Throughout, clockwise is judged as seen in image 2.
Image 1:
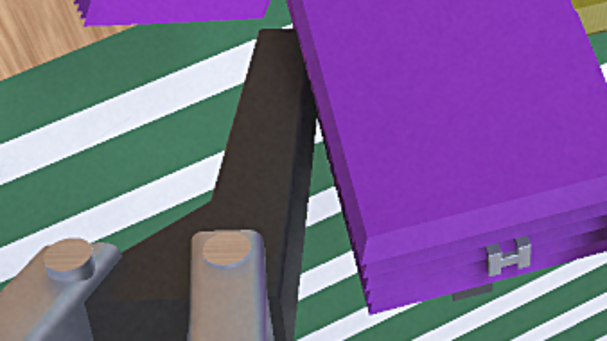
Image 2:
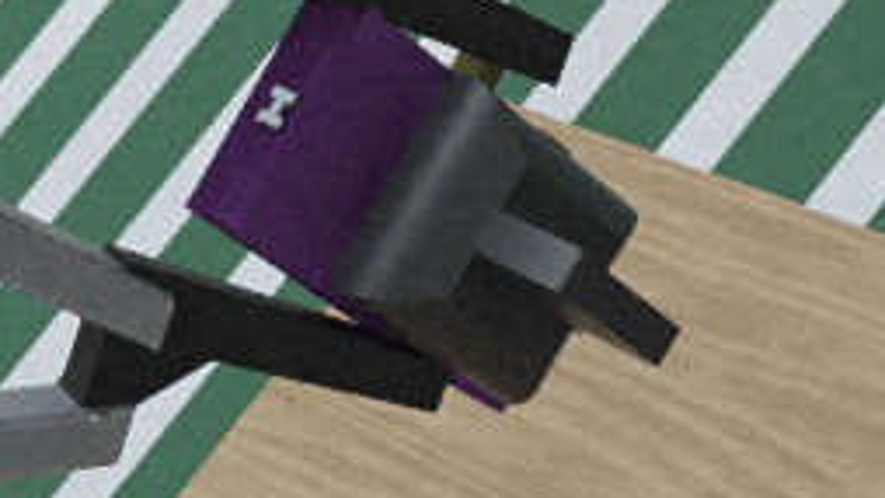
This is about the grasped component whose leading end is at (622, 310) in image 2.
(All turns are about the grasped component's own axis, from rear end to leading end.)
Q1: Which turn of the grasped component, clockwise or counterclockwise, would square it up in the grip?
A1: counterclockwise
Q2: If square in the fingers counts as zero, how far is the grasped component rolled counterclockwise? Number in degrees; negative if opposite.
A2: -14.3
